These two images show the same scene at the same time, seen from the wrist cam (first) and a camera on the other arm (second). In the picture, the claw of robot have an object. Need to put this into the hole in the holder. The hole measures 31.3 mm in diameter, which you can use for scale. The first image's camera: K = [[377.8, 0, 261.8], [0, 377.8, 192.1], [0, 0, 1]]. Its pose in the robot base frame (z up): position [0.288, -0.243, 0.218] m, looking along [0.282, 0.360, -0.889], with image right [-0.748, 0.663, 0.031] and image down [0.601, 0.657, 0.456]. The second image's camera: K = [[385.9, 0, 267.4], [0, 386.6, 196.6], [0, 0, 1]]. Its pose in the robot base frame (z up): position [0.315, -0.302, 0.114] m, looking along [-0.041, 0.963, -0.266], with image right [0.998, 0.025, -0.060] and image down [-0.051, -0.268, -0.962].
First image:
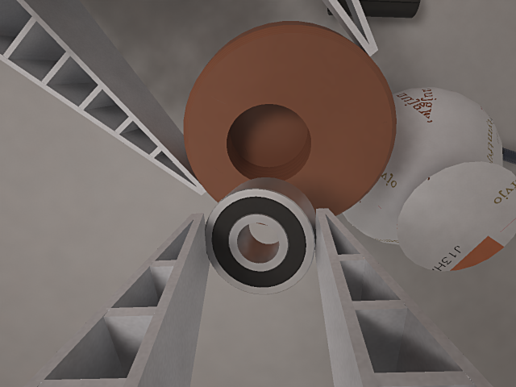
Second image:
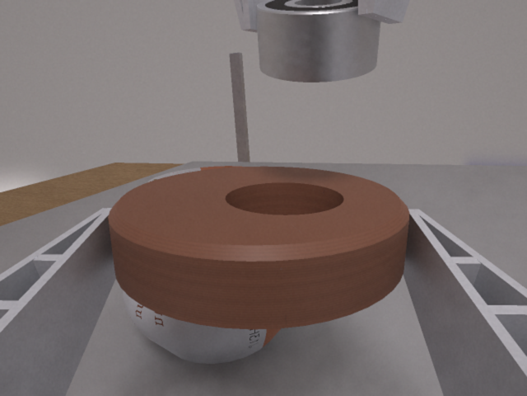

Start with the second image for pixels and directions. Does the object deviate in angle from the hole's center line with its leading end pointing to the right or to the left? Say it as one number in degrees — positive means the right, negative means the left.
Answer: 2

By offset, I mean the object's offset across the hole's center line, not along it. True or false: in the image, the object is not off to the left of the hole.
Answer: True

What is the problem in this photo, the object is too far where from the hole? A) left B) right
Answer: B

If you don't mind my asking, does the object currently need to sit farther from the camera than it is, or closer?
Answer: closer

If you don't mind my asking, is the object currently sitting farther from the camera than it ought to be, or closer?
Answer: farther

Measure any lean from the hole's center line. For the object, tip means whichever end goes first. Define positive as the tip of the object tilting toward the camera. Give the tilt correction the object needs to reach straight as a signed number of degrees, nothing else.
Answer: 18

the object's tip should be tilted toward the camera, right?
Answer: yes
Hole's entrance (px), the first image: (268, 145)
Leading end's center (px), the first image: (267, 226)
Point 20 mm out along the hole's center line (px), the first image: (268, 169)
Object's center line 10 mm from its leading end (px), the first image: (261, 237)
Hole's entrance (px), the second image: (284, 196)
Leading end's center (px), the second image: (317, 63)
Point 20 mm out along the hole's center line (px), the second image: (284, 119)
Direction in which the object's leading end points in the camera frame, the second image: [0.06, 0.83, 0.56]
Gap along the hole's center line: 33.8 mm
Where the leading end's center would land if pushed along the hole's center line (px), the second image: (313, 187)
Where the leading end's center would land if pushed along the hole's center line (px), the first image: (267, 176)

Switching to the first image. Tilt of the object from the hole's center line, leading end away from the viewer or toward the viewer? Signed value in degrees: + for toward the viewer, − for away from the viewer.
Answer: -16

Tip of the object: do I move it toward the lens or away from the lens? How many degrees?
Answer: Toward the lens, 16°

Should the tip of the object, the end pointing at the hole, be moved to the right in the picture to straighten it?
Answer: No

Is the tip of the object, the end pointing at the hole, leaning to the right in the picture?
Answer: Yes
